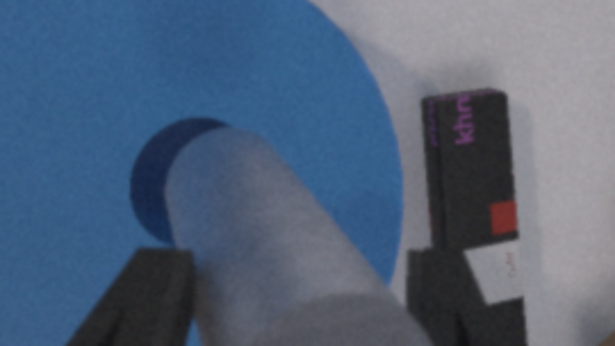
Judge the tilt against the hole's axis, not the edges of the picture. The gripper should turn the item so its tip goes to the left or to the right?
So the tip goes to the left.
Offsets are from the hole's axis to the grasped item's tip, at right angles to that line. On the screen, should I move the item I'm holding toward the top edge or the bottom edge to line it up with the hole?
bottom
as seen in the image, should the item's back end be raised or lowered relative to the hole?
it should be raised.
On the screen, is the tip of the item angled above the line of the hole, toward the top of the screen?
Yes
